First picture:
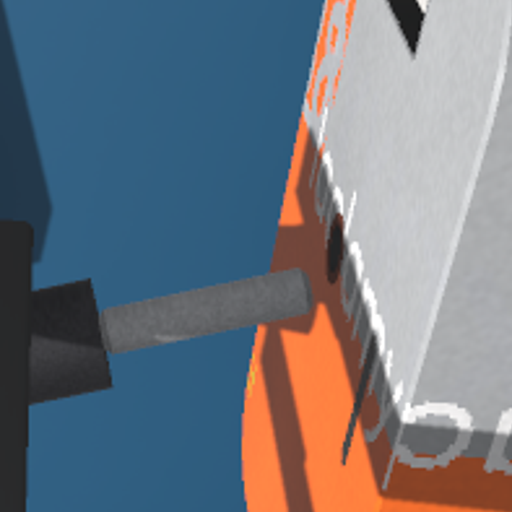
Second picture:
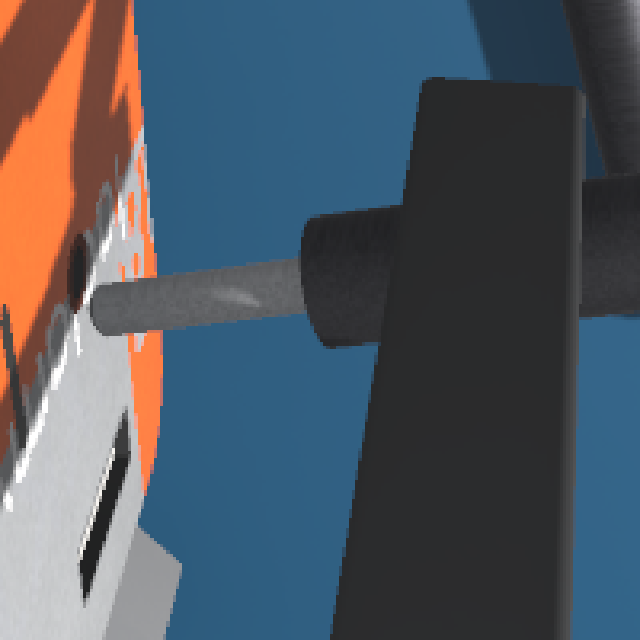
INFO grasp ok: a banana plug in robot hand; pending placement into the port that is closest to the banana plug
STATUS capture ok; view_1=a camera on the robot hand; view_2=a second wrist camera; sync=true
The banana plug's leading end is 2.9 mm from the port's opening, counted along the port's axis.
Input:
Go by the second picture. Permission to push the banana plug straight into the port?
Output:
Not yet. Tilt the banana plug's back end 11° toward the bottom of the picture and 13° to the far side, pivoting on its leading end. Move the banana plug 2.8 mm toward the top of the picture and 5.0 mm to the far side. Then slide it straight in.
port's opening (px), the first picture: [335, 248]
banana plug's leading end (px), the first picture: [309, 289]
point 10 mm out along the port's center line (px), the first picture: [221, 241]
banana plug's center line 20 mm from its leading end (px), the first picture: [78, 338]
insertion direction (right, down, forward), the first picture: [1.00, 0.07, 0.00]
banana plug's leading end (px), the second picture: [97, 311]
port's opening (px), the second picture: [77, 272]
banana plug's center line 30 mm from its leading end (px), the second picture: [482, 262]
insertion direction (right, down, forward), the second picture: [-1.00, -0.07, 0.00]
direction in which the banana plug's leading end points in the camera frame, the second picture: [-0.97, 0.11, 0.23]
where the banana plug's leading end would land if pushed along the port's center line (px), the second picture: [59, 308]
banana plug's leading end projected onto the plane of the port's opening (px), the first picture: [343, 291]
